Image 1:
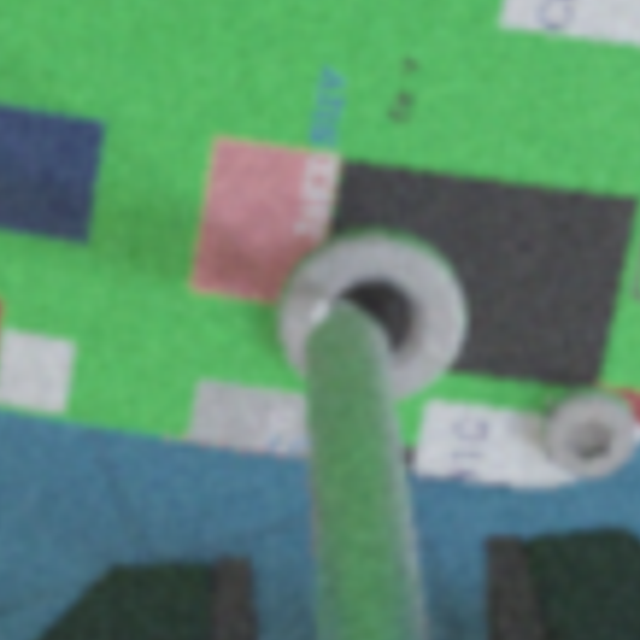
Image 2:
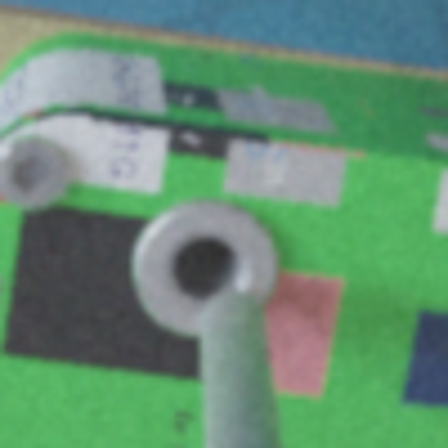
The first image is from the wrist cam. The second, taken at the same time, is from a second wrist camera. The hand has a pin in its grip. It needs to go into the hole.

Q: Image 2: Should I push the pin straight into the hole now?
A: No. Swing the pin's tail end 2.4 degrees to the right, pivoting on its tip. Move the pin 1.7 mm to the left and 2.0 mm nearer to the camera. Then slide it straight in.
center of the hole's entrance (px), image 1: [370, 325]
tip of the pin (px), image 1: [341, 305]
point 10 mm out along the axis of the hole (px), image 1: [371, 385]
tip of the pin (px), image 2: [229, 288]
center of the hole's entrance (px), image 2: [206, 271]
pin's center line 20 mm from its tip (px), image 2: [237, 372]
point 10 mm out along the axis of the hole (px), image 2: [213, 307]
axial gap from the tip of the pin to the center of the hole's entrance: 0.2 mm
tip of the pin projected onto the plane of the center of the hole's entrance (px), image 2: [229, 288]
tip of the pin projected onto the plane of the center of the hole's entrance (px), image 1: [341, 304]
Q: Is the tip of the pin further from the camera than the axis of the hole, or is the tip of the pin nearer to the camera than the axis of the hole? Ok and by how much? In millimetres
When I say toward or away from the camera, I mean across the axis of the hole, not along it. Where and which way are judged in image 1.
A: 1.6 mm nearer
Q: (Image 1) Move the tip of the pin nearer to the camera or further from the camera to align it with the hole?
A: further
